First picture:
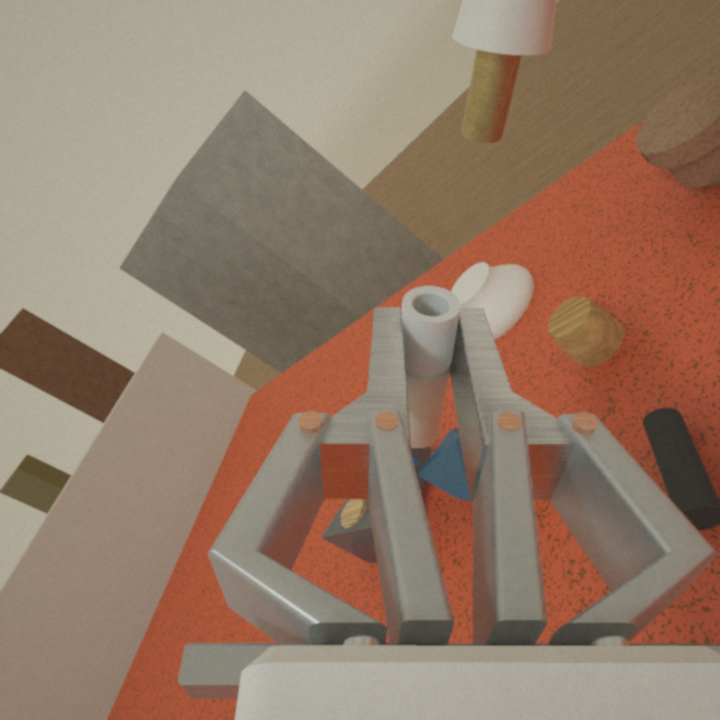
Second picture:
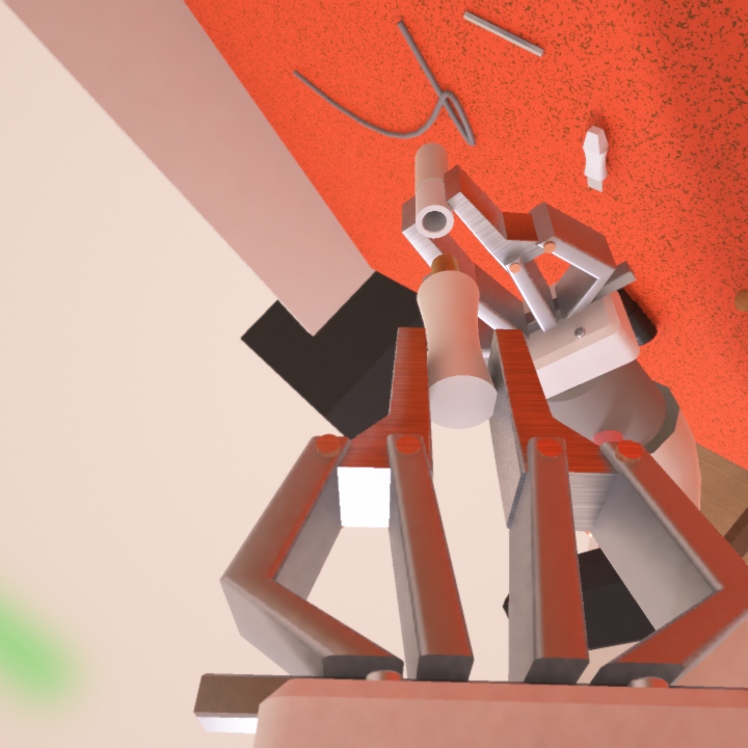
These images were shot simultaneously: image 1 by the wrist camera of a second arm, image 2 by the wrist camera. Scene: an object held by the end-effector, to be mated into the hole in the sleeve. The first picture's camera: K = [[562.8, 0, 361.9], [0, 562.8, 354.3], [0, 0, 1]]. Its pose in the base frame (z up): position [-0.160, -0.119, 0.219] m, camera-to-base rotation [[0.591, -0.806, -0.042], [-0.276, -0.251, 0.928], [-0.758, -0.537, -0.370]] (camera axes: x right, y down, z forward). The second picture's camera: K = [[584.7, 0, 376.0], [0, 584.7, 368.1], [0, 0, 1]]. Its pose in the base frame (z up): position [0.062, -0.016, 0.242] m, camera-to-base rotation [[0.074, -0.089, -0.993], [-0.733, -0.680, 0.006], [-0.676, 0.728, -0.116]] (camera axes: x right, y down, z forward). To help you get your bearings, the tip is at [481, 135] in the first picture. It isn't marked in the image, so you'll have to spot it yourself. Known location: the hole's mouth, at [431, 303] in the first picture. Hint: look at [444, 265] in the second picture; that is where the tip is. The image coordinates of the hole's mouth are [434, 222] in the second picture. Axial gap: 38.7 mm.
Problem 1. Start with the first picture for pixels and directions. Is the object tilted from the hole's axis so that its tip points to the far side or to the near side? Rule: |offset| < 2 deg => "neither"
Near side
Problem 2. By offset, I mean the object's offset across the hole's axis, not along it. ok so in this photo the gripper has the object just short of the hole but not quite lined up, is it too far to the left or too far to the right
too far to the right
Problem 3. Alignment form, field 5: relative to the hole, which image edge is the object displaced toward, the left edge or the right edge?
Right edge
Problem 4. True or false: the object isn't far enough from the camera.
False
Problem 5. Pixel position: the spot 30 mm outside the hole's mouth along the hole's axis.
[444, 189]
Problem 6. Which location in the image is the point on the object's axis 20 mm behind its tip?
[505, 23]
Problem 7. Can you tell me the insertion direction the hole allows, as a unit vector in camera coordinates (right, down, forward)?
[-0.01, 0.72, 0.70]
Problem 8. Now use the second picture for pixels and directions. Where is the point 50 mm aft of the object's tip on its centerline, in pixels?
[456, 374]
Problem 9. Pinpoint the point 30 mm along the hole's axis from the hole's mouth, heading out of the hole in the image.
[436, 271]
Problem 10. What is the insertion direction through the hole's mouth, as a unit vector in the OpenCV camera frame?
[0.04, -0.73, 0.69]
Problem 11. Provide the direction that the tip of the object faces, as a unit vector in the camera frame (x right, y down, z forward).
[0.02, -0.67, 0.74]
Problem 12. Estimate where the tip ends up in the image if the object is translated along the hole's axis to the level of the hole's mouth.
[440, 199]
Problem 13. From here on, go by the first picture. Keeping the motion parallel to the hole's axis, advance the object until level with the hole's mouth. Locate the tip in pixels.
[457, 288]
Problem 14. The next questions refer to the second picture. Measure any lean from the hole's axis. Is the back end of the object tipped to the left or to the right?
right
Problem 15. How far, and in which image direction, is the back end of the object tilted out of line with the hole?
2° to the right
